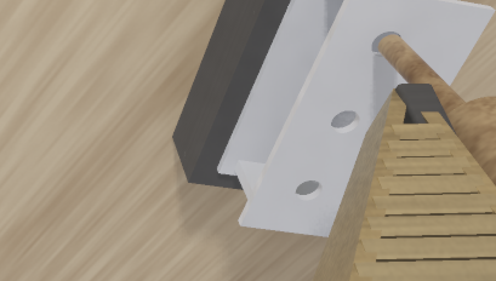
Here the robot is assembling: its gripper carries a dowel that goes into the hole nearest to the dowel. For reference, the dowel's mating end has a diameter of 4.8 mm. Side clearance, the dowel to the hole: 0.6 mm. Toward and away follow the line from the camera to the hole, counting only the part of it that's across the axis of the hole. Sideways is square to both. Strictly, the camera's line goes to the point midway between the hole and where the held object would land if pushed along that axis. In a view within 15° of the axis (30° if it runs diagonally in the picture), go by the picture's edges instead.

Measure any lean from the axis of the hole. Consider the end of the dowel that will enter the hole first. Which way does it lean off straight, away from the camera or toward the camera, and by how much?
Away from the camera, 2°
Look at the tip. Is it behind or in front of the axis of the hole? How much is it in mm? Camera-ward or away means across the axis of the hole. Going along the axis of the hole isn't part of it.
0.8 mm in front
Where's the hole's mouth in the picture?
[386, 44]
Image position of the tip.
[390, 45]
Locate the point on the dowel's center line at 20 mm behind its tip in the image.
[444, 101]
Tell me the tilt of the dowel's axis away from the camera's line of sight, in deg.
40
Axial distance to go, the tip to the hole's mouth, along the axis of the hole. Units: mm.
1.7 mm
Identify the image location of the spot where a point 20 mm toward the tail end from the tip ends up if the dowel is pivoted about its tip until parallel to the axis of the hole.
[444, 104]
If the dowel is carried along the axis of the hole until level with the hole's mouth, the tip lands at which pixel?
[386, 40]
